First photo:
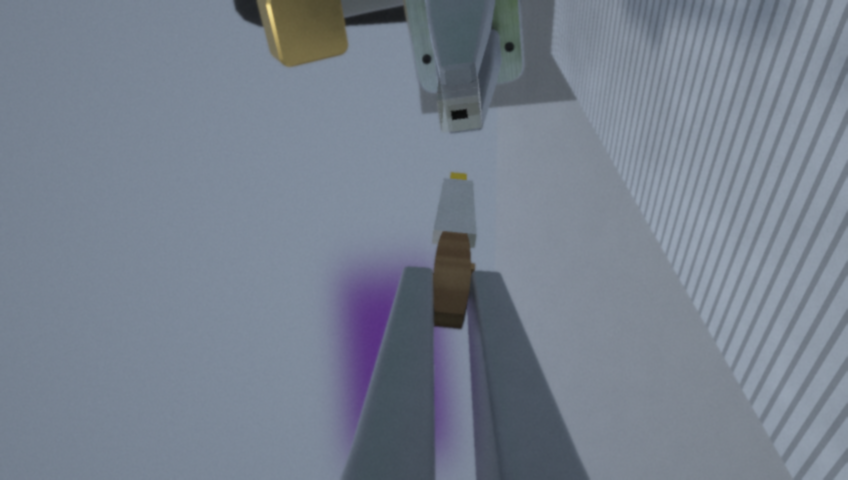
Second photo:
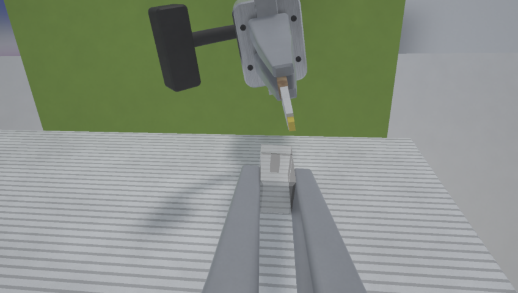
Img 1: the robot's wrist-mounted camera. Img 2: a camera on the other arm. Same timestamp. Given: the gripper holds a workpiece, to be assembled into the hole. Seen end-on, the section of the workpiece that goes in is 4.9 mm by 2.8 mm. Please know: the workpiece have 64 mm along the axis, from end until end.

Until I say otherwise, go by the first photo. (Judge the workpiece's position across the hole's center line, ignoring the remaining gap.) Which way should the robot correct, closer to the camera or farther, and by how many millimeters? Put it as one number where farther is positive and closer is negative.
-8.3 mm
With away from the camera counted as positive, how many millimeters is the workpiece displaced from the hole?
8.3 mm
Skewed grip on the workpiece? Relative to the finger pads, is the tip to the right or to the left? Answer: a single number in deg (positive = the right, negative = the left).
+4
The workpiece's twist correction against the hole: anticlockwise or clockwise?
The twist correction is anticlockwise.
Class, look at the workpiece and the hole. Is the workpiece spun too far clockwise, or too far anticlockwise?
clockwise
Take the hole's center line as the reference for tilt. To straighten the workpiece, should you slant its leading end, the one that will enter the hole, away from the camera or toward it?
toward
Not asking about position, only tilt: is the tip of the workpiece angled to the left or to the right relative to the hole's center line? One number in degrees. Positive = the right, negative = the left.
+1
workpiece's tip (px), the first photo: (458, 176)
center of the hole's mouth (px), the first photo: (459, 114)
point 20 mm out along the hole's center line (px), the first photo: (458, 141)
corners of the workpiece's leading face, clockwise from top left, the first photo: (450, 171), (467, 173), (466, 181), (449, 180)
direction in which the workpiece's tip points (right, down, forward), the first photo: [0.08, -0.54, 0.84]
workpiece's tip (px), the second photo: (291, 126)
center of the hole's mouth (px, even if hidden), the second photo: (274, 159)
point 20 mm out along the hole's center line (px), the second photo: (273, 134)
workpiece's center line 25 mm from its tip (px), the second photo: (286, 103)
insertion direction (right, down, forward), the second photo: [-0.02, 0.51, -0.86]
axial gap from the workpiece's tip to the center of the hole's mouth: 26.4 mm
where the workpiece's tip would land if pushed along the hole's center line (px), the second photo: (296, 158)
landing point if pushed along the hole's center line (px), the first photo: (459, 138)
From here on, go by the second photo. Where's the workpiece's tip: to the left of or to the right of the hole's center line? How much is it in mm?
8.3 mm right
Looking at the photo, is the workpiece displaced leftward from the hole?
No
